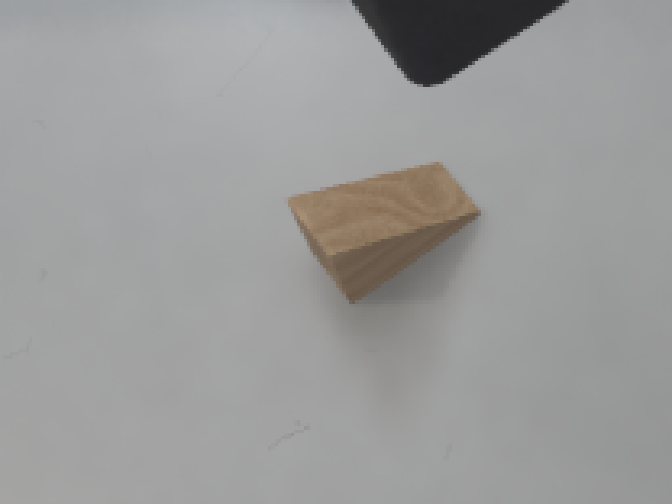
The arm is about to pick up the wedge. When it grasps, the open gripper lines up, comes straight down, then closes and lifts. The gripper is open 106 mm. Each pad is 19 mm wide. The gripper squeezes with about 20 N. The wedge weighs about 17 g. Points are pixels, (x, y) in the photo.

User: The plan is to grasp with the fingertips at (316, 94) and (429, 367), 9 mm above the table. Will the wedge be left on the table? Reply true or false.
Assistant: false
